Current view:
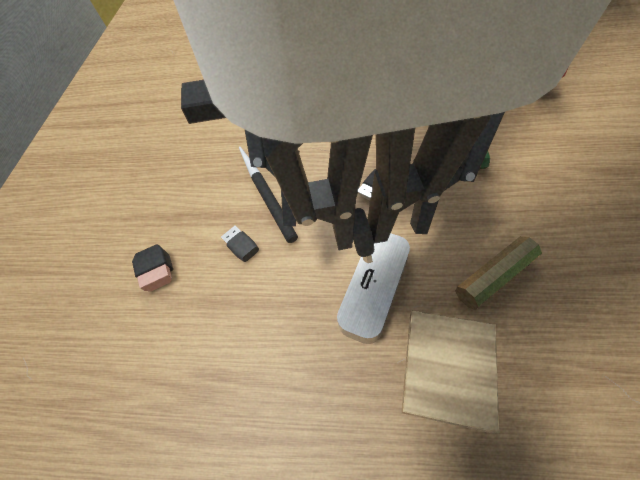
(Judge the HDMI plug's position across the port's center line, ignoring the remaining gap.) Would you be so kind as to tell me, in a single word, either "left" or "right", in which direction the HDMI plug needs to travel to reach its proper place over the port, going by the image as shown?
right
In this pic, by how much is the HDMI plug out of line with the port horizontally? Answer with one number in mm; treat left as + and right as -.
+1.0 mm
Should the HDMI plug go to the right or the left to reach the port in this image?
The right
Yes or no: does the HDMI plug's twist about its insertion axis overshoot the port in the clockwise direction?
No
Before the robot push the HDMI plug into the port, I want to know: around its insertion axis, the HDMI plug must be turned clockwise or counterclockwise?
Clockwise
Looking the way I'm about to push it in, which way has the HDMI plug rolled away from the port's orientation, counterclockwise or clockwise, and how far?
Counterclockwise, 34°.
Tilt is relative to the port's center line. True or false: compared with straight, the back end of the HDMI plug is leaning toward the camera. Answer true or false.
false
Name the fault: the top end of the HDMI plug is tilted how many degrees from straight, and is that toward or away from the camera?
3 degrees away from the camera
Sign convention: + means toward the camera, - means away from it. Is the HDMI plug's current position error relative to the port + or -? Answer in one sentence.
The error is +.
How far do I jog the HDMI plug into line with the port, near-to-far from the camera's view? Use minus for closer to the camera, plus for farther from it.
+5.2 mm
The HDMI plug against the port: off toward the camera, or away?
toward the camera
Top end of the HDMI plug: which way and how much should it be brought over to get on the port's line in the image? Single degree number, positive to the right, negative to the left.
7°
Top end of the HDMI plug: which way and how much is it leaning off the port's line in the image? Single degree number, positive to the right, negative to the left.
-7°
